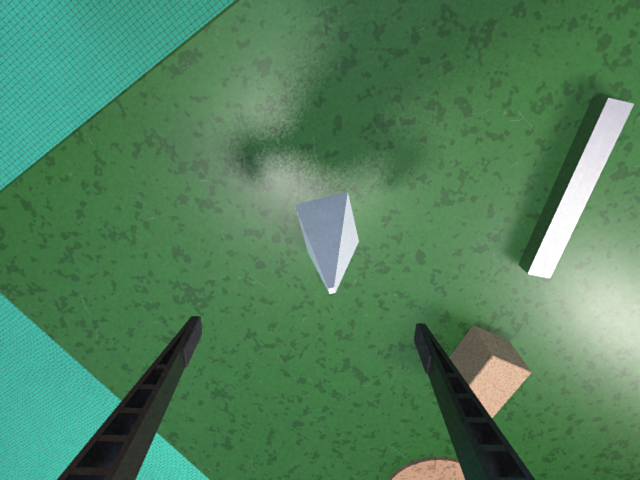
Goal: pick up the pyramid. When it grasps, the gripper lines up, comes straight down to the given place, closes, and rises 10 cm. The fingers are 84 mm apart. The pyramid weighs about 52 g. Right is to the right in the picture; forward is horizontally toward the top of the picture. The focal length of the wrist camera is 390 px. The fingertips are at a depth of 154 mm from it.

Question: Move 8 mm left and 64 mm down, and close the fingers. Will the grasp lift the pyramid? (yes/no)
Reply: no

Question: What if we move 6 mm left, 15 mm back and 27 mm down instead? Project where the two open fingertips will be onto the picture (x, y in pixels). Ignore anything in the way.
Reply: (207, 318) and (385, 324)

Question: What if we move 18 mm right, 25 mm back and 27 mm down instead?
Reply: (260, 337) and (434, 342)
